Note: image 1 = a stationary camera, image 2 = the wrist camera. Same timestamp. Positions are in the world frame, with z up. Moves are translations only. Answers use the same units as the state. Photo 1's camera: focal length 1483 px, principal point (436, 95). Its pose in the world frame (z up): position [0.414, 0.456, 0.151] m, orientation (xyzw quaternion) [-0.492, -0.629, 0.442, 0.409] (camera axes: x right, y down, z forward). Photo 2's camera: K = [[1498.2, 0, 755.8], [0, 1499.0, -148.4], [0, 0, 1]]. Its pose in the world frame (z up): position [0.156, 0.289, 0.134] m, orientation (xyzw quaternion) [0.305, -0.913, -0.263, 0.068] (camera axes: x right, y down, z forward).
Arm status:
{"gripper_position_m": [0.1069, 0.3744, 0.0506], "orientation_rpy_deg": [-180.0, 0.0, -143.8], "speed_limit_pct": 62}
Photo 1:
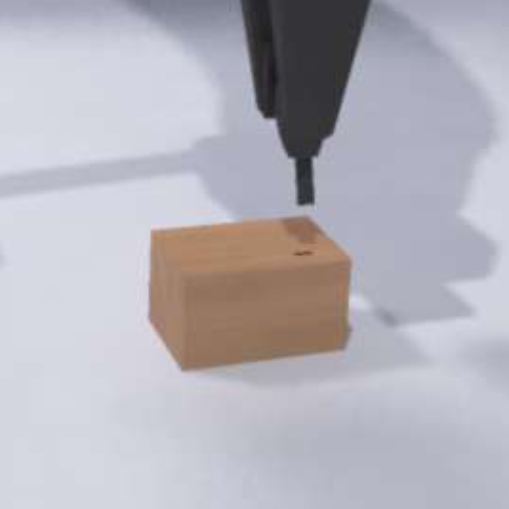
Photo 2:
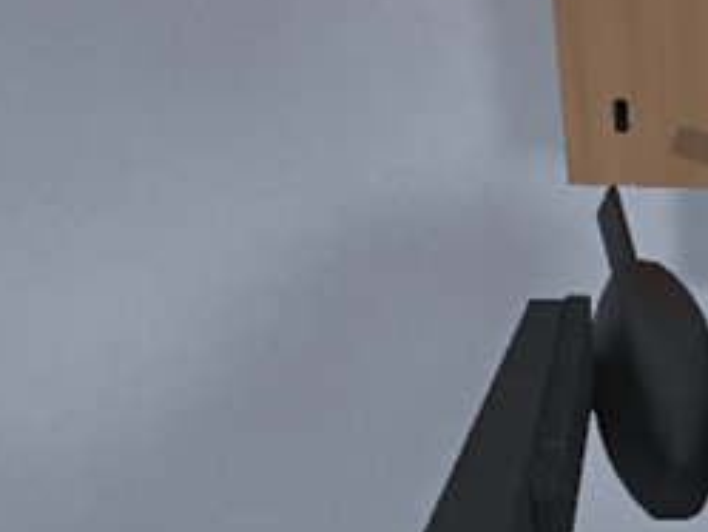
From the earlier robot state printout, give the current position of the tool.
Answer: [0.1069, 0.3744, 0.0506]
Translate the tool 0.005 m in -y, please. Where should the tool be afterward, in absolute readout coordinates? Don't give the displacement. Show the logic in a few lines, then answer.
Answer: Now at [0.1069, 0.3744, 0.0506]
Move by [0.0000, -0.0050, 0.0000]
x: 0.1069 + 0.0000 = 0.1069
y: 0.3744 - 0.0050 = 0.3694
z: 0.0506 + 0.0000 = 0.0506
So: [0.1069, 0.3694, 0.0506]
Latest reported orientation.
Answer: [-180.0, 0.0, -143.8]
